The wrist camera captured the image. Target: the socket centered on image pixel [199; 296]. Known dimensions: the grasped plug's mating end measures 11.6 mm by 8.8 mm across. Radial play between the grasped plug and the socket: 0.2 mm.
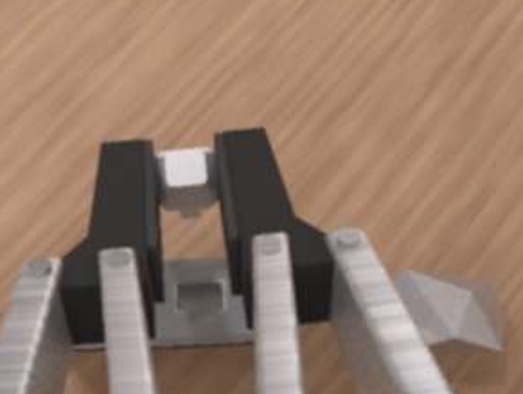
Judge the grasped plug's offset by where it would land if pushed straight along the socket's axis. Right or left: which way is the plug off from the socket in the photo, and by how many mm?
Left, 2 mm
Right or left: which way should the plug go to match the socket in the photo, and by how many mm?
Right, 2 mm
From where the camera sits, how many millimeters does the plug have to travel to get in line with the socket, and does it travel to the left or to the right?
2 mm, to the right
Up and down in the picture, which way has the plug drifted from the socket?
Up
